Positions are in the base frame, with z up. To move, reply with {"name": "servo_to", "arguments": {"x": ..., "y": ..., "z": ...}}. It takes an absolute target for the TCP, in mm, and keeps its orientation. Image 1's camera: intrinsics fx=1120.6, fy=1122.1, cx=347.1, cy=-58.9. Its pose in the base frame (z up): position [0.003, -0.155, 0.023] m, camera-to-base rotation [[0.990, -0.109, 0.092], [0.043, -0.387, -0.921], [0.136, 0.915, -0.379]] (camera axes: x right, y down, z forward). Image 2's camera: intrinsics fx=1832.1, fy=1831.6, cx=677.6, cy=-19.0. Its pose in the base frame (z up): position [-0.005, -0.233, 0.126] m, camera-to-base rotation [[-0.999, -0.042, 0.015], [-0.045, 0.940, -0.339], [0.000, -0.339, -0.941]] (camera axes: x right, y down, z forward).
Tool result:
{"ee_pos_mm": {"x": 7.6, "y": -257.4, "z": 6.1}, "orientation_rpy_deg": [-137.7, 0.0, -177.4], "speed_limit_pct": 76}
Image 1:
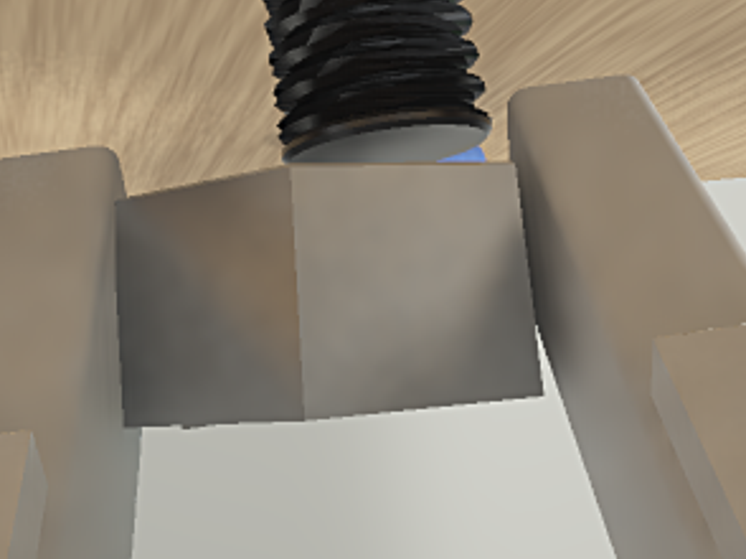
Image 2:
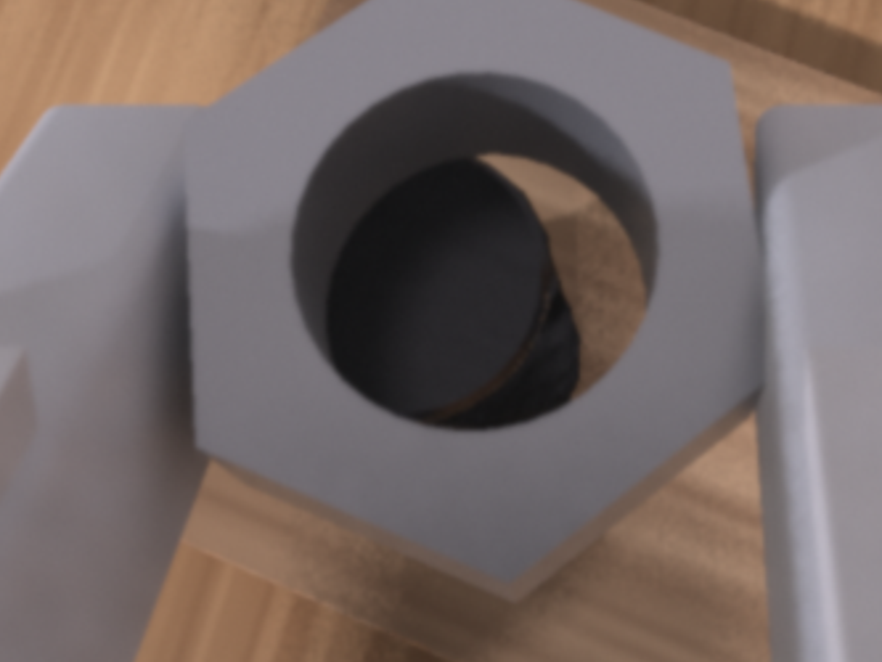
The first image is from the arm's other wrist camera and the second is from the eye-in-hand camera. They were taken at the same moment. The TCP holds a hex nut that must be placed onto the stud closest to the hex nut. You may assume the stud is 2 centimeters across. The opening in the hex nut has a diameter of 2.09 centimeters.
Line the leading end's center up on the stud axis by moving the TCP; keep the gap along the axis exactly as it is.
{"name": "servo_to", "arguments": {"x": 13.5, "y": -259.9, "z": 6.1}}
